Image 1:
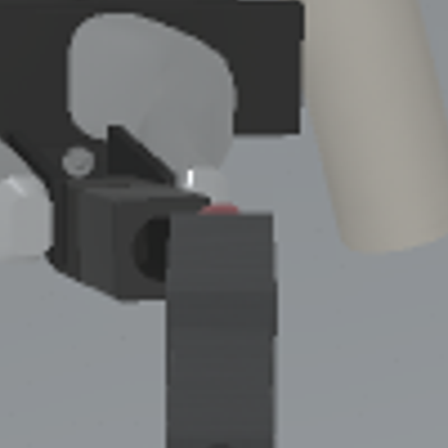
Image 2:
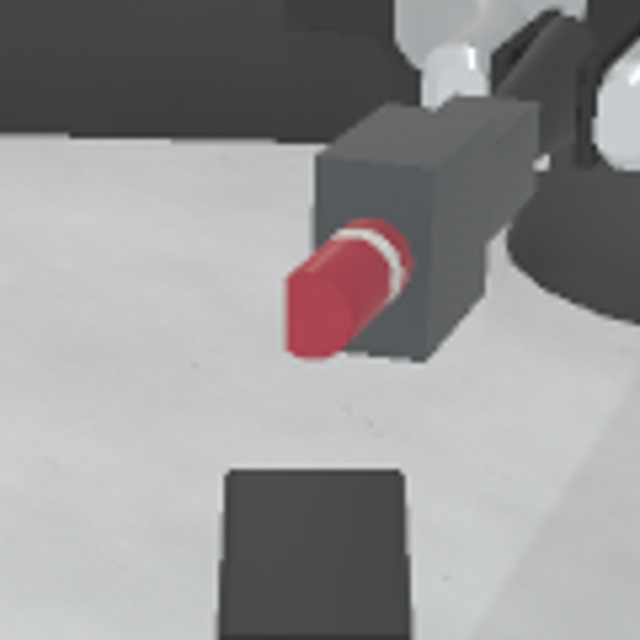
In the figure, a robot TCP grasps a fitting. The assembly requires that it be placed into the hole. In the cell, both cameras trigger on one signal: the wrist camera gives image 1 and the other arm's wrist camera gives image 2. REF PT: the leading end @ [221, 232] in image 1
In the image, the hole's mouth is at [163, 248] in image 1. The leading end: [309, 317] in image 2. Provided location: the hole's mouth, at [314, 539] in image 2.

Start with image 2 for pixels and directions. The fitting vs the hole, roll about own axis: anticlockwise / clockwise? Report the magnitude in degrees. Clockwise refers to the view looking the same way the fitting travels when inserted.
0°

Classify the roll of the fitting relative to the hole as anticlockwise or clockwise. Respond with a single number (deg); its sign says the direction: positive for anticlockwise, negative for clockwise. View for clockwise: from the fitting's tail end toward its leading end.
0

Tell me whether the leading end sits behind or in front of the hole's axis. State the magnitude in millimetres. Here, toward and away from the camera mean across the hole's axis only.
3.8 mm in front

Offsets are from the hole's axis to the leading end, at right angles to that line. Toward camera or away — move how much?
3.8 mm away from the camera.

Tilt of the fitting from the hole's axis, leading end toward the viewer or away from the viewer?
Toward

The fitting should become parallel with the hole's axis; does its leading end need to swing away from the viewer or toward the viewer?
Away

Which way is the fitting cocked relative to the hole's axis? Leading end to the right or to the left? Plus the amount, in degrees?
17° left
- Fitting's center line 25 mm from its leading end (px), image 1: [221, 322]
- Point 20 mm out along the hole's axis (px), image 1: [213, 267]
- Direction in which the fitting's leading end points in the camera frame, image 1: [-0.02, -0.36, 0.93]
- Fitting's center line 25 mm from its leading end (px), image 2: [398, 234]
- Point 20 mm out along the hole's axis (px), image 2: [314, 377]
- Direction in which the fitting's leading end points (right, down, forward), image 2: [-0.29, 0.28, -0.92]
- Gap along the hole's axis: 22.1 mm
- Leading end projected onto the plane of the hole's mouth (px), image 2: [308, 491]
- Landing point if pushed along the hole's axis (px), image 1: [166, 215]
